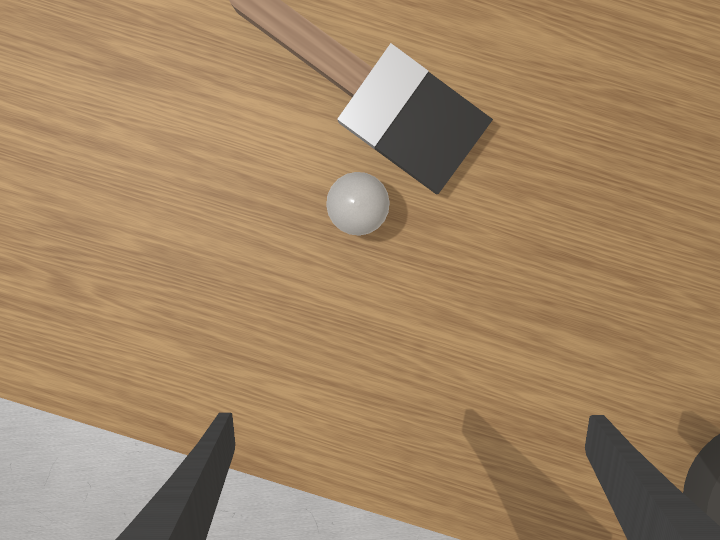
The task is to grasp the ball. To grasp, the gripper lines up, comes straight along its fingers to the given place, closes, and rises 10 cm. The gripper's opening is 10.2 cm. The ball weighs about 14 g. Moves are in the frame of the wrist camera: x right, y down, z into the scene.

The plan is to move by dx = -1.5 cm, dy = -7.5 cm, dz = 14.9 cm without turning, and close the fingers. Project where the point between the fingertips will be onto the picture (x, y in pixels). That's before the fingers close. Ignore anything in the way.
(358, 218)

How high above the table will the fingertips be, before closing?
1.9 cm

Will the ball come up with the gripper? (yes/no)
yes

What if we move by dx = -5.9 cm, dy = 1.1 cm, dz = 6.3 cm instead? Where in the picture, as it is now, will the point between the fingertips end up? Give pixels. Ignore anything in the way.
(248, 412)

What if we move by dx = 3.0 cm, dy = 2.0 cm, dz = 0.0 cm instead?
(514, 499)
